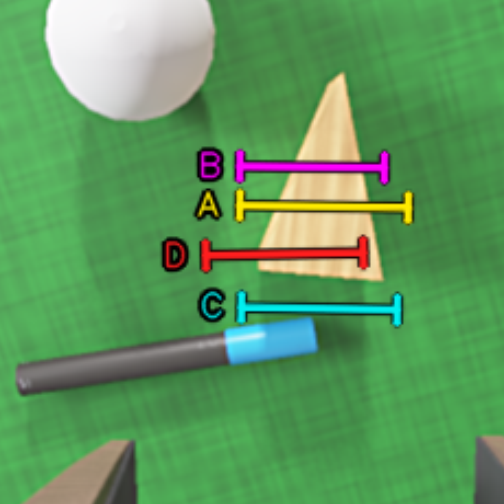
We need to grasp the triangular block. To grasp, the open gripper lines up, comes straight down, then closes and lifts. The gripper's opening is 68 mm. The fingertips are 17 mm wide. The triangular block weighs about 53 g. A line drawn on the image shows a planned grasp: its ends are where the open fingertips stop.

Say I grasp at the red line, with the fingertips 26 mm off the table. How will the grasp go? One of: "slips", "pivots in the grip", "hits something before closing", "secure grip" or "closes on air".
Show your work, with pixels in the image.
Open fingertips: [205, 255] and [363, 252]
Way in: a finger hits the triangular block at [372, 239].
Answer: hits something before closing
